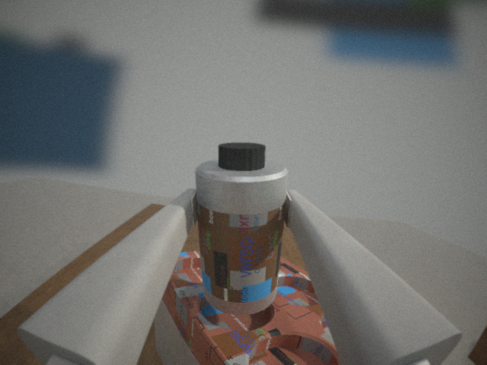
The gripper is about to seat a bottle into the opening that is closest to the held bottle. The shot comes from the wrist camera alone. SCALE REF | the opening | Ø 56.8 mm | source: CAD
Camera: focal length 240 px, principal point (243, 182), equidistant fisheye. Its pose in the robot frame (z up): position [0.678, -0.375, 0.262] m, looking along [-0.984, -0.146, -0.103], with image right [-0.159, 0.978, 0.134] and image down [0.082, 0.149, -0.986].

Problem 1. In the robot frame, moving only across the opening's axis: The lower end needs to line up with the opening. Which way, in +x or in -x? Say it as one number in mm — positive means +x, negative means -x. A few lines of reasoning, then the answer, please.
Move right ≈ -1.2 mm, along [-0.10, 1.00, 0.00]
Move away from the camera ≈ 1.9 mm, along [-1.00, -0.10, 0.00]
x: -1.2 × -0.1 + 1.9 × -1.0 = -1.8 mm
=> -1.8
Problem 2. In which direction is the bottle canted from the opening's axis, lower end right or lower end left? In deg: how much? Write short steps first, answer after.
Lower end at (240, 290)
50 mm back along its center line: (240, 233)
If it were straight, that would be at (249, 228)
The difference has a component of 8.0 px left
At about 1.52 px/mm, that's 8.0 / 1.52 = 5.3 mm
Its tail end leans asin(5.3 / 50) = 6° that way, so its lower end points right
=> right, 6 degrees
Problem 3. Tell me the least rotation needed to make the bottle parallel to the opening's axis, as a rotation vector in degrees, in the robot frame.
[-5, -11, 0]
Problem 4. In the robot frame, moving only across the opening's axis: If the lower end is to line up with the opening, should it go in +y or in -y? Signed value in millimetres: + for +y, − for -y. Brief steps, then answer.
Move right ≈ -1.2 mm, along [-0.10, 1.00, 0.00]
Move away from the camera ≈ 1.9 mm, along [-1.00, -0.10, 0.00]
y: -1.2 × 1.0 + 1.9 × -0.1 = -1.4 mm
=> -1.4
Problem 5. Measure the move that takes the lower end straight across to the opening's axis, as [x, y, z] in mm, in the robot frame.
[-1.8, -1.4, 0.0]
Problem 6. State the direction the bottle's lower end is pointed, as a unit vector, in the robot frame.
[-0.20, 0.09, -0.98]
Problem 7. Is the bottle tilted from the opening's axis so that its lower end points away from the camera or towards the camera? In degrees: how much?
away, 11 degrees
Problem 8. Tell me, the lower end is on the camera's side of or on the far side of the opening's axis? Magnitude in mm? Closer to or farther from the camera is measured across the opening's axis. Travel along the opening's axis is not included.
camera's side, 1.9 mm
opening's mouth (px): (236, 305)
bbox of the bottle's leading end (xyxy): [206, 271, 273, 315]
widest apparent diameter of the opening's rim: 73 px
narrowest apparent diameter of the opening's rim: 41 px
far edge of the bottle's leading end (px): (242, 271)
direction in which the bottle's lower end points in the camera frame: [-0.02, 0.96, 0.28]
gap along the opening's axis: 16.0 mm
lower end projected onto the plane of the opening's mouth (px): (237, 307)
